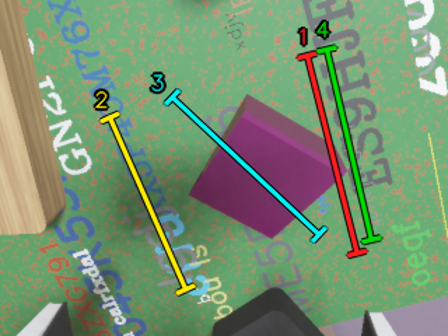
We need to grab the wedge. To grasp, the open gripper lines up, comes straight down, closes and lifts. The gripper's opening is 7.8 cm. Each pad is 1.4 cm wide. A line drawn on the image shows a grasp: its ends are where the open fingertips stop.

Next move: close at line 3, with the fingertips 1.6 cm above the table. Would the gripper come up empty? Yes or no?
No
